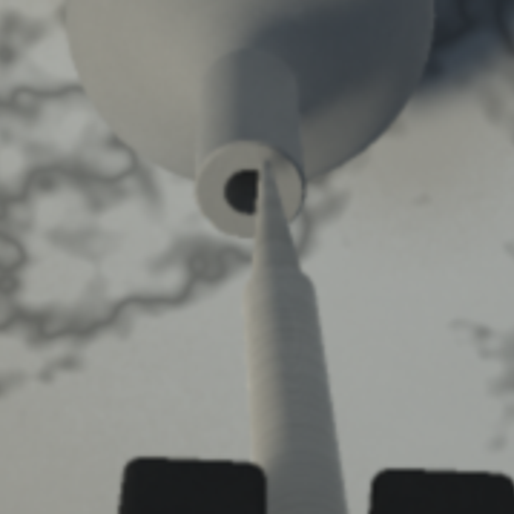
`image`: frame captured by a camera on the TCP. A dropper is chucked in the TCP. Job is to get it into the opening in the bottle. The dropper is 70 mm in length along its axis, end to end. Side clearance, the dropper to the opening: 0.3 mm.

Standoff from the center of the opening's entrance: 0.2 mm
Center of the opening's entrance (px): (249, 191)
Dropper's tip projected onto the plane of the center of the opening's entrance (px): (265, 162)
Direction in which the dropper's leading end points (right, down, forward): [0.01, -0.38, 0.92]
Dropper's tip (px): (265, 163)
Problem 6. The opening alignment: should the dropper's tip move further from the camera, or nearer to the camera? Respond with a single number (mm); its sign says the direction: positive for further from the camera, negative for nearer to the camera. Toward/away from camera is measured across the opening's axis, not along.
3.6
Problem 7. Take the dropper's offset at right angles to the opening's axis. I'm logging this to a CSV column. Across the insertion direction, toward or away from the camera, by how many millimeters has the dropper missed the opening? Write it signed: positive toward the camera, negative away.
3.6
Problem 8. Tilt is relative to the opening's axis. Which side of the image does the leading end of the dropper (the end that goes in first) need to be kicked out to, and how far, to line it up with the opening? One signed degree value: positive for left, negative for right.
-2.0°
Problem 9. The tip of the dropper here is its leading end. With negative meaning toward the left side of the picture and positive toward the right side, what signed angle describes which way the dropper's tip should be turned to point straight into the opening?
+2.0°
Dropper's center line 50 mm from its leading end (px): (298, 479)
